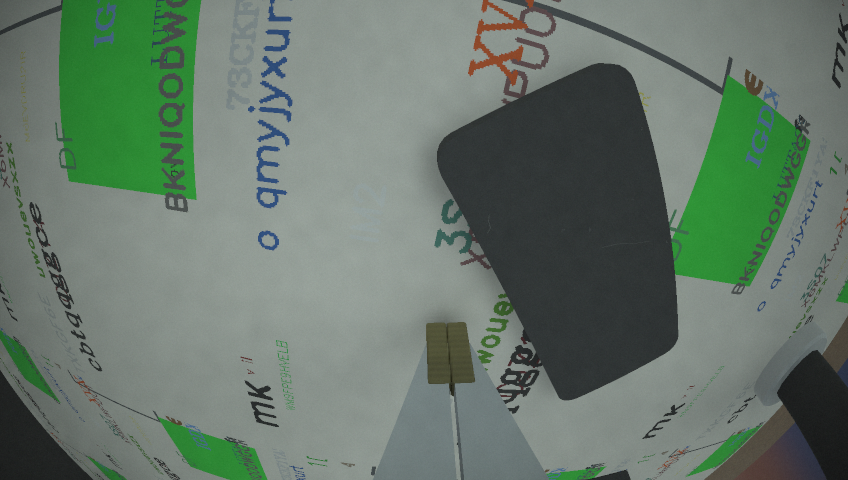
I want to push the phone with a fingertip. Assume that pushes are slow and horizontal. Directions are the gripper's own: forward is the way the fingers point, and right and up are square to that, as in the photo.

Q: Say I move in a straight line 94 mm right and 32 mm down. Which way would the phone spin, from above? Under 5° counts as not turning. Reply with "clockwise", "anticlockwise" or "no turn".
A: anticlockwise
